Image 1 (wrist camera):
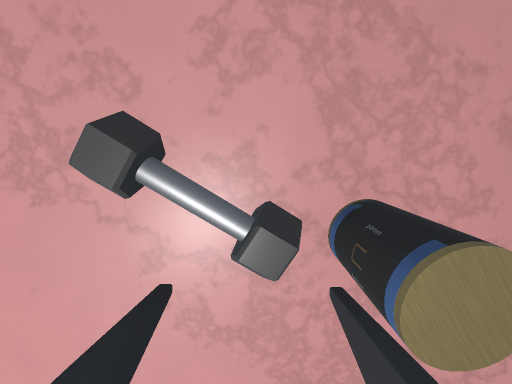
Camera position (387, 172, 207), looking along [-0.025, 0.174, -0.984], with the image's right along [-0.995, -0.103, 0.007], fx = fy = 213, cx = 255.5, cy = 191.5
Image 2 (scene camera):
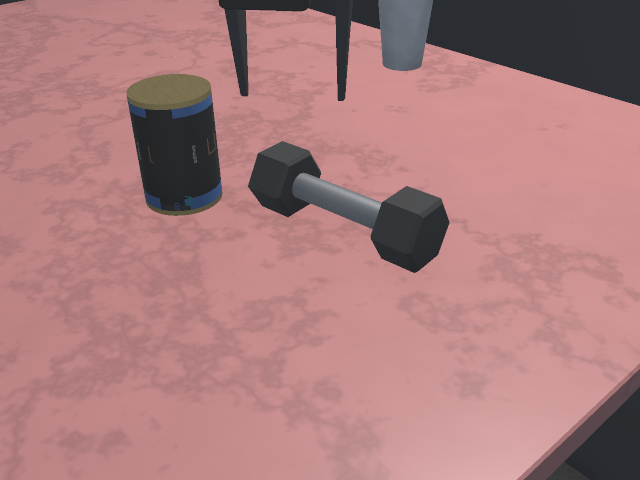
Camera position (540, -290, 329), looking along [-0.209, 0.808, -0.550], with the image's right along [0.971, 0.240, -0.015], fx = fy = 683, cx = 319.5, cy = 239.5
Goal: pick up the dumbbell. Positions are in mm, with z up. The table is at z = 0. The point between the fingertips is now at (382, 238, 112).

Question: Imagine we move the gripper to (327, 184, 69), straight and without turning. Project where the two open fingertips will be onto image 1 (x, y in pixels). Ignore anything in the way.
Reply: (284, 180) and (403, 183)

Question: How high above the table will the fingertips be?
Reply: 69 mm

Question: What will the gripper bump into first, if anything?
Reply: Nothing

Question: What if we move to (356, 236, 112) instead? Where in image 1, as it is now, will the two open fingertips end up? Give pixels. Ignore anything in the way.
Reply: (225, 289) and (382, 292)

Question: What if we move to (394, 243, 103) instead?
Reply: (156, 284) and (301, 286)

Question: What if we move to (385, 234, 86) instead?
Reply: (183, 255) and (311, 258)

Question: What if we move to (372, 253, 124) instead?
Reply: (184, 336) and (355, 339)
